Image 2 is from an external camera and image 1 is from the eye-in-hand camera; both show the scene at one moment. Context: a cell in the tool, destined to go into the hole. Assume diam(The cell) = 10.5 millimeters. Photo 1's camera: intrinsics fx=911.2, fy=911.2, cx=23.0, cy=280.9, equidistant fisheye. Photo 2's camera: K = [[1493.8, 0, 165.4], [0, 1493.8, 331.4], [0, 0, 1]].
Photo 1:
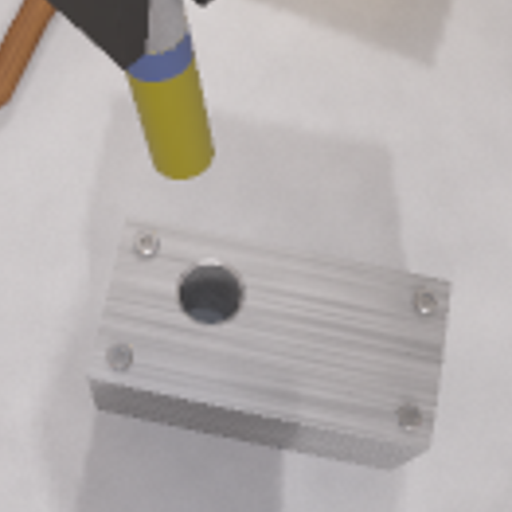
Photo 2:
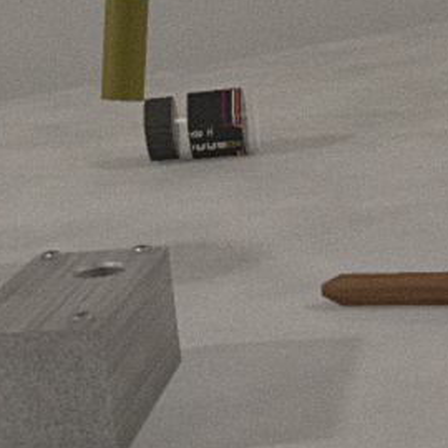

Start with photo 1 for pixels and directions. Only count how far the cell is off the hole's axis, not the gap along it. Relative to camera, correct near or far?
Near
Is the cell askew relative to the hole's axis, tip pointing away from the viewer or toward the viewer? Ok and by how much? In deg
9° toward
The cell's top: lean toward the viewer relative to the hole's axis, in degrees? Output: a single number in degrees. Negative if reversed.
-9
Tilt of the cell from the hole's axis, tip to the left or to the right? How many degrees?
10° right
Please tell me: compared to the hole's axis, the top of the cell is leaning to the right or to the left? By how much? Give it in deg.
10° left
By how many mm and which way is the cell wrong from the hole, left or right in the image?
7 mm left
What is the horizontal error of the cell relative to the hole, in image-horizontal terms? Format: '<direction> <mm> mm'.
left 7 mm
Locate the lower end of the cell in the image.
[183, 155]
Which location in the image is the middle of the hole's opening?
[210, 292]
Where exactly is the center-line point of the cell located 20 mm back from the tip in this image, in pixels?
[163, 74]
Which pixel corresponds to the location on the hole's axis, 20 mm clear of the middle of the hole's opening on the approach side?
[216, 256]
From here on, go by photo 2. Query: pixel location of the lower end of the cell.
[122, 101]
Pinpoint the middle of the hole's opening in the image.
[100, 269]
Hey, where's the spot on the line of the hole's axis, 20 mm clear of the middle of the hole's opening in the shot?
[89, 190]
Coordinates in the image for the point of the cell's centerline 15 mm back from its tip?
[125, 38]
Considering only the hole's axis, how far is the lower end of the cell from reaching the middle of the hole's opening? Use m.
0.039 m
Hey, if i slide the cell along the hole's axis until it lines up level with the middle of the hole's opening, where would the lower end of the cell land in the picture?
[142, 258]
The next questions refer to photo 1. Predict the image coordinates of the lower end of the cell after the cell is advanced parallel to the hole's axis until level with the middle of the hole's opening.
[178, 244]
